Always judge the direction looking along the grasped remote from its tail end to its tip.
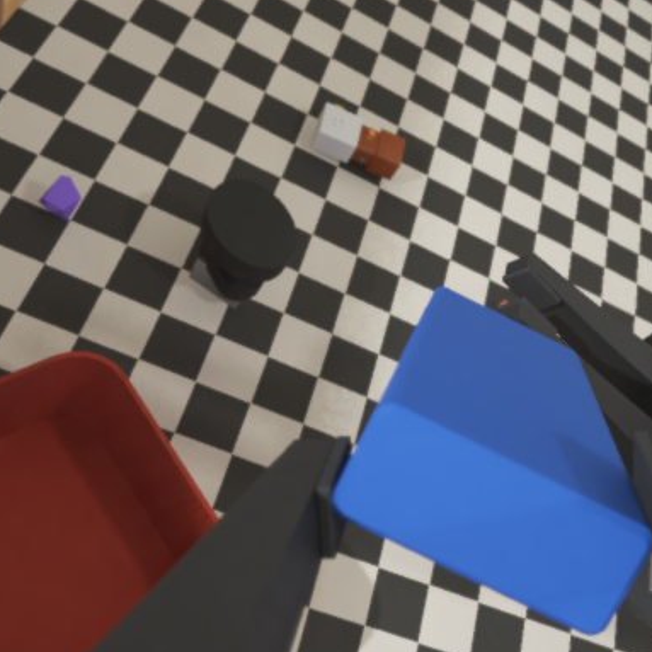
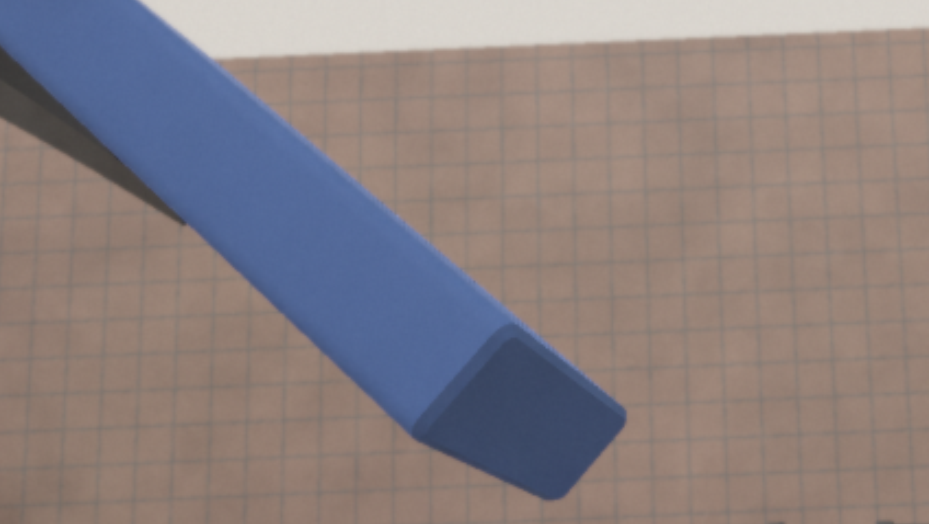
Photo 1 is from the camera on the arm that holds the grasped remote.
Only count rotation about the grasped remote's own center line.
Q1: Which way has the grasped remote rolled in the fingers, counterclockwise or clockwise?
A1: clockwise
